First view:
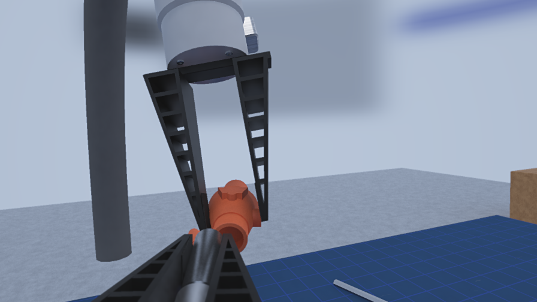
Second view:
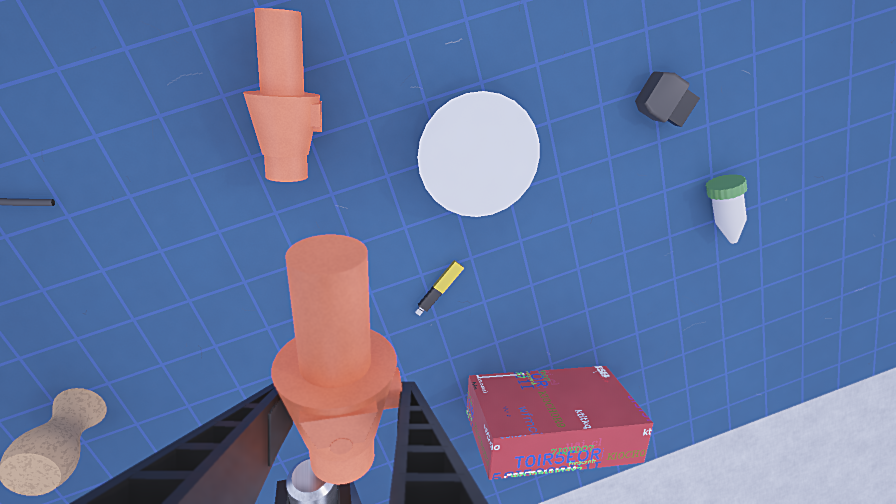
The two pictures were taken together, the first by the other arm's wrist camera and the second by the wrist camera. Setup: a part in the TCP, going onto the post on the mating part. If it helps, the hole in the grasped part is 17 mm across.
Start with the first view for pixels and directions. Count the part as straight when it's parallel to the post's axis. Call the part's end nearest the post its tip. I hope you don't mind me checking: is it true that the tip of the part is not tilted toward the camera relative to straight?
No
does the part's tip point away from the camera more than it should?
no
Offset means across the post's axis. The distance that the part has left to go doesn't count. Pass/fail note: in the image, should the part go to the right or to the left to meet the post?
To the left
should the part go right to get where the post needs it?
no
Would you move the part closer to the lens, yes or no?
Yes
